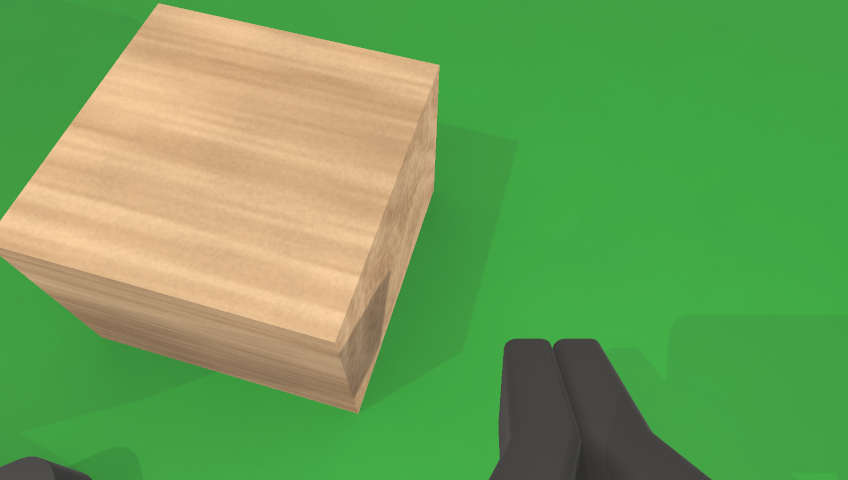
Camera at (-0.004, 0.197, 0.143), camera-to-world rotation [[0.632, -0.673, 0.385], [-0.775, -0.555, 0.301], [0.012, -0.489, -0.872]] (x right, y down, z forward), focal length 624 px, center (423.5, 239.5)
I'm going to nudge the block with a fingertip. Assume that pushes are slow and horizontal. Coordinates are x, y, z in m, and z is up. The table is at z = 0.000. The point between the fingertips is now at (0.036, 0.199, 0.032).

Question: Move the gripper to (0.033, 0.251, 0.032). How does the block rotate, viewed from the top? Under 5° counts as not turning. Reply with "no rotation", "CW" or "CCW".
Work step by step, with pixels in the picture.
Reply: The push goes from (547, 387) to (325, 236).
In the picture, it goes mostly left.
The center of mass is at (259, 210). Projected to the push's height, it's at (250, 188).
The push's line passes through the center of mass.
Pushing left, through the center of mass, slides it with almost no turn.
Answer: no rotation

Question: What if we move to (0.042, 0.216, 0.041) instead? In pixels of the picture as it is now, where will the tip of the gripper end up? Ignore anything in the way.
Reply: (497, 286)

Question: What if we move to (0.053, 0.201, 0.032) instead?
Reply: (588, 311)

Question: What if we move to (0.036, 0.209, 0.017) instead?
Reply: (492, 376)

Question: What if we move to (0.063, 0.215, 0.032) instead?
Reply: (554, 234)
